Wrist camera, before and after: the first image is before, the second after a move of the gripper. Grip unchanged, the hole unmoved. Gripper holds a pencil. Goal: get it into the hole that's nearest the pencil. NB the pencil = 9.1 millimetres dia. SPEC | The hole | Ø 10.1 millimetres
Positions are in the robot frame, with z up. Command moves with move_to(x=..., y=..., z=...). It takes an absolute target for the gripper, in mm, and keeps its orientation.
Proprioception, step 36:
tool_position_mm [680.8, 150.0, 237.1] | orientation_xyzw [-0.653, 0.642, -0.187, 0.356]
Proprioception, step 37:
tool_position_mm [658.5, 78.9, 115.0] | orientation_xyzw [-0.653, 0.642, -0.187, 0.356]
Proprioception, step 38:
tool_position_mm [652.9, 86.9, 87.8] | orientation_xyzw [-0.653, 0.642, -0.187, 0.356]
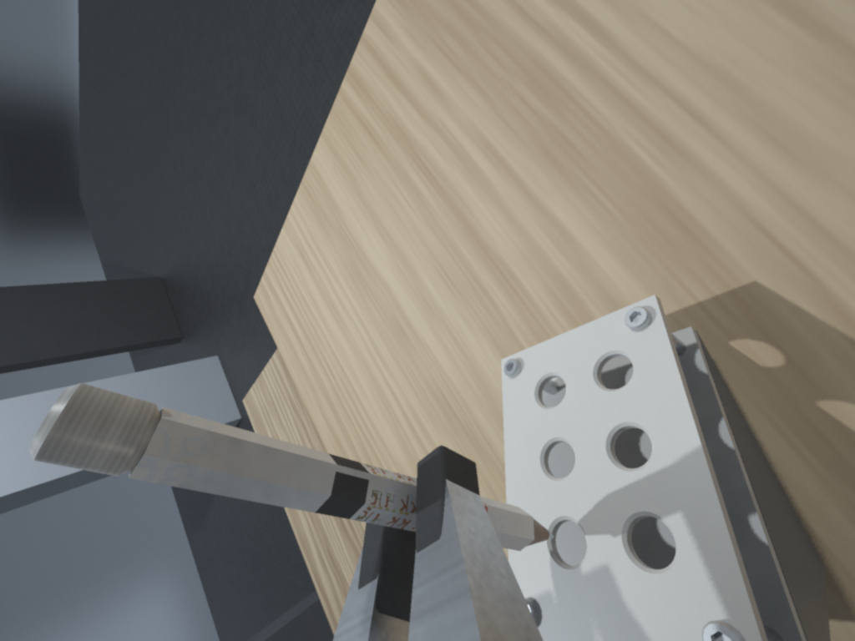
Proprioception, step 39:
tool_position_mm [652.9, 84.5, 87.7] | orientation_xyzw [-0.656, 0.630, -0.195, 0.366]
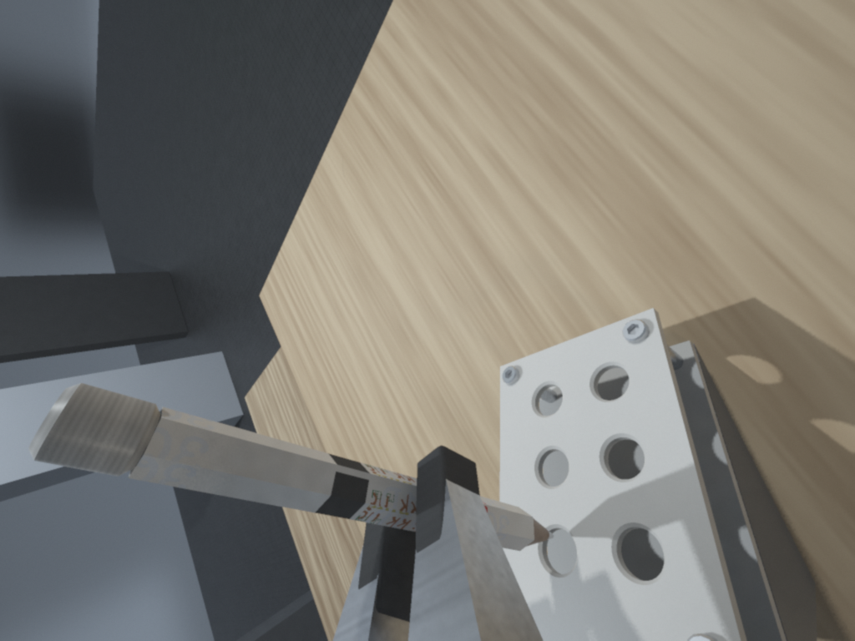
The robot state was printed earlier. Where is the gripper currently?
[652.9, 84.5, 87.7]
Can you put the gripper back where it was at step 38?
move_to(x=652.9, y=86.9, z=87.8)
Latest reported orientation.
[-0.656, 0.630, -0.195, 0.366]
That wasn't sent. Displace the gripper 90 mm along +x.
move_to(x=742.9, y=84.5, z=87.7)
